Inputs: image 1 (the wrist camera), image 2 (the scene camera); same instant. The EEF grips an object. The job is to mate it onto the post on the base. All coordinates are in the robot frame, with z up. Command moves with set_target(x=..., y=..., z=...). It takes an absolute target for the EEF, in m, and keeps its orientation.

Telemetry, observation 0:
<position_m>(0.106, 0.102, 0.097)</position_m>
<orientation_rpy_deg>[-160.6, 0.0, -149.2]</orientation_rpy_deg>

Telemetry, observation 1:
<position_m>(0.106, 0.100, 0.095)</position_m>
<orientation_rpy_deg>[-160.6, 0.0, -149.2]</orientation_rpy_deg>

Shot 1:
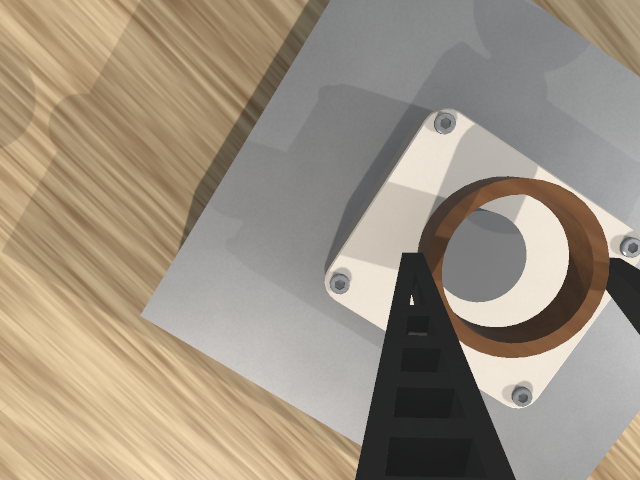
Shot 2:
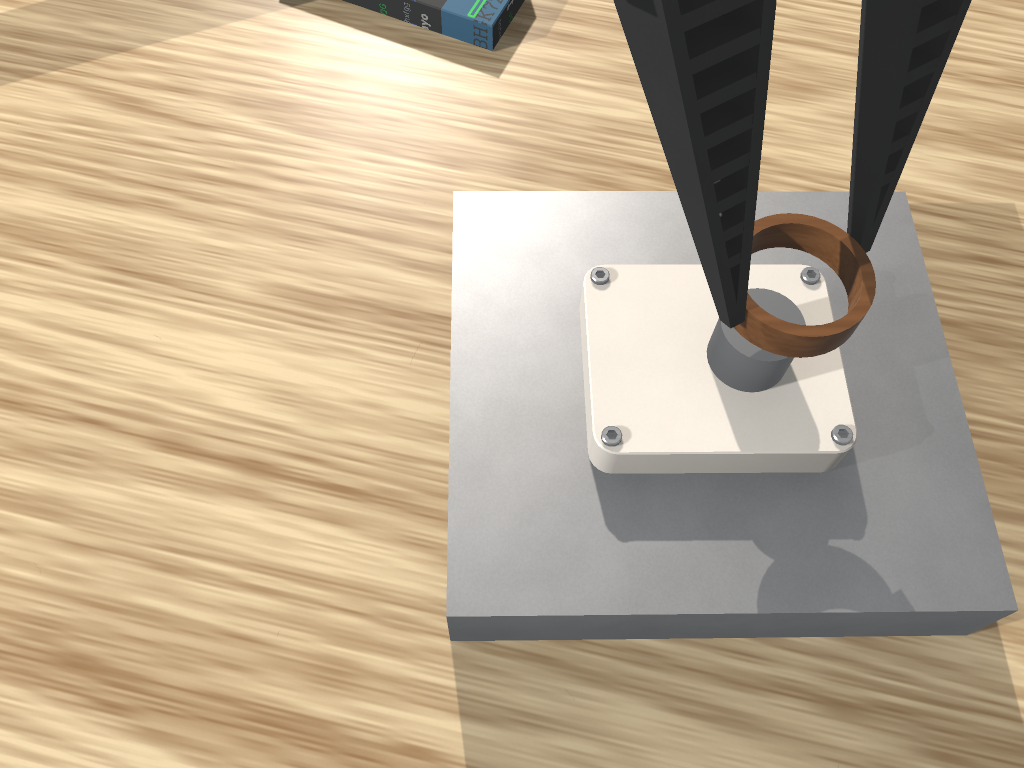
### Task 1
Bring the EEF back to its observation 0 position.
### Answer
set_target(x=0.106, y=0.102, z=0.097)
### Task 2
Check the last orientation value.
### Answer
[-160.6, 0.0, -149.2]
